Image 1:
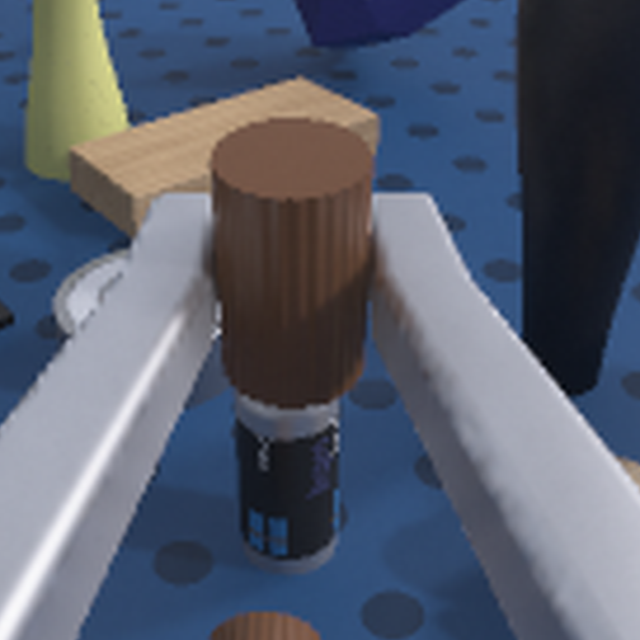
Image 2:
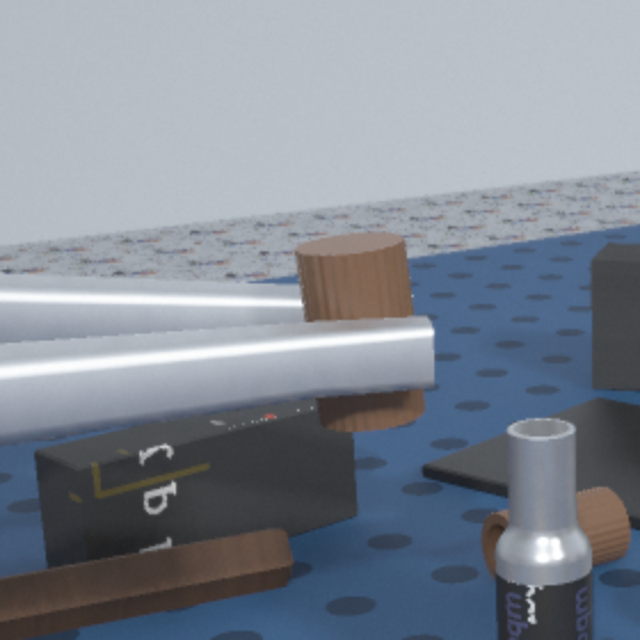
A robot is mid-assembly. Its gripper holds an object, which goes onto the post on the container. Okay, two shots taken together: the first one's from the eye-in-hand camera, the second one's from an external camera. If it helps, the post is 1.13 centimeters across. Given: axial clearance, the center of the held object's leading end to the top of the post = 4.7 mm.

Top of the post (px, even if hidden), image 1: (285, 269)
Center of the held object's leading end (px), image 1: (293, 360)
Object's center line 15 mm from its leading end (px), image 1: (292, 257)
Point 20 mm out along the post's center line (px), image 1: (284, 141)
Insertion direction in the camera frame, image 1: [0.00, 0.89, 0.46]
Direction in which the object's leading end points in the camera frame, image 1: [0.00, 0.85, 0.53]
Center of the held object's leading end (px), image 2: (372, 415)
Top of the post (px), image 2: (541, 428)
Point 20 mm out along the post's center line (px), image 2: (539, 309)
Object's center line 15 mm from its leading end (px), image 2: (360, 323)
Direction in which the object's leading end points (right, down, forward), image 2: [0.06, 0.95, 0.31]
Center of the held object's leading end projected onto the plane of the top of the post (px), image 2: (374, 443)
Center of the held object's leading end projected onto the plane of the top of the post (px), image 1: (293, 391)

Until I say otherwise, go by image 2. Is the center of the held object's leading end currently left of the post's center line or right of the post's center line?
Left

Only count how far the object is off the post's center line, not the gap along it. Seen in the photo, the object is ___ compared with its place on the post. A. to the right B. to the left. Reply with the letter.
B

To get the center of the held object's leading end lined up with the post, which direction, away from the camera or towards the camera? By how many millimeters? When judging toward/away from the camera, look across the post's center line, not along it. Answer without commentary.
5 mm away

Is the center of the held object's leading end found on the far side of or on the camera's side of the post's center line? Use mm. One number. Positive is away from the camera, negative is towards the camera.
-5

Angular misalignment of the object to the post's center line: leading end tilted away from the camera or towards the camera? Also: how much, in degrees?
1° away

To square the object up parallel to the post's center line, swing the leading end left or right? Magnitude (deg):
4° left

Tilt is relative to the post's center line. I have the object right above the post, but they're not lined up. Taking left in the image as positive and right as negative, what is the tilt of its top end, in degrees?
4°
